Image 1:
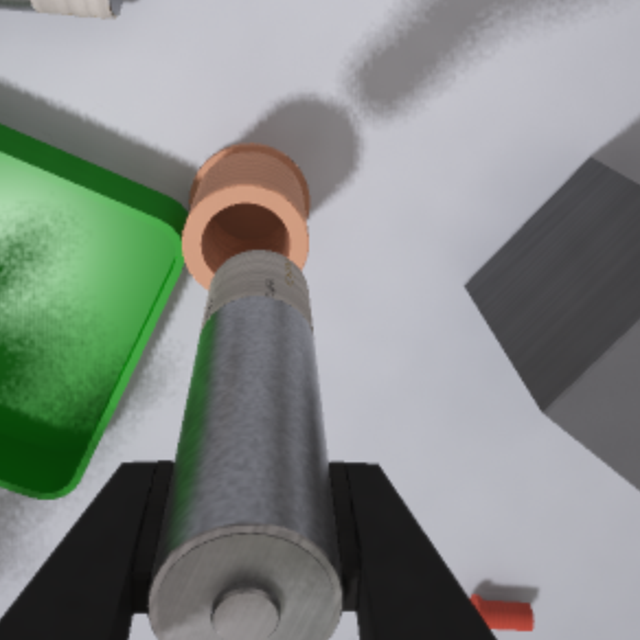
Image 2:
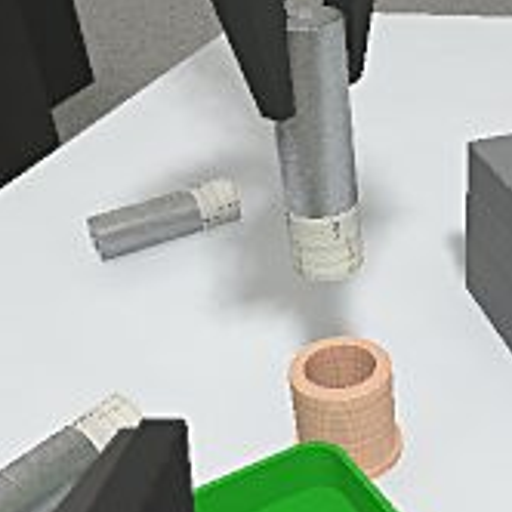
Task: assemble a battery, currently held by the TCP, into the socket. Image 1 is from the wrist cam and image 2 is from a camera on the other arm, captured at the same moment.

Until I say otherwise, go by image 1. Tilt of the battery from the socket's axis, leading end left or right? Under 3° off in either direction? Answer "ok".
ok

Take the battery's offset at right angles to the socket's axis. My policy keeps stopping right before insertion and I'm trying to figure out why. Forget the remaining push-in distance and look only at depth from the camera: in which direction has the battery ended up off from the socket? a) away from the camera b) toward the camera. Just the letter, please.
b

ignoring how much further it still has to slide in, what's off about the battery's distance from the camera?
it's too close

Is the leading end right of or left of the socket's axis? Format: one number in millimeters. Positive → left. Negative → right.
-3.8

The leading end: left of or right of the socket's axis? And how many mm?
right, 3.8 mm
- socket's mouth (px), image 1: x=245, y=245
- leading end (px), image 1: x=258, y=295
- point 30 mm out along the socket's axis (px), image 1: x=240, y=300
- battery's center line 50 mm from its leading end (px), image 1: x=251, y=470
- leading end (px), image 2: x=328, y=263
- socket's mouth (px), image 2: x=339, y=365
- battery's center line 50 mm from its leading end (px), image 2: x=309, y=96
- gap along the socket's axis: 34.3 mm
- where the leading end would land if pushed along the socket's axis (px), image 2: x=338, y=356
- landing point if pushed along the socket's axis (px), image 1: x=261, y=233

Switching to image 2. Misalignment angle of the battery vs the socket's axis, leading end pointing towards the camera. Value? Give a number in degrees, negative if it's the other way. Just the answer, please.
0
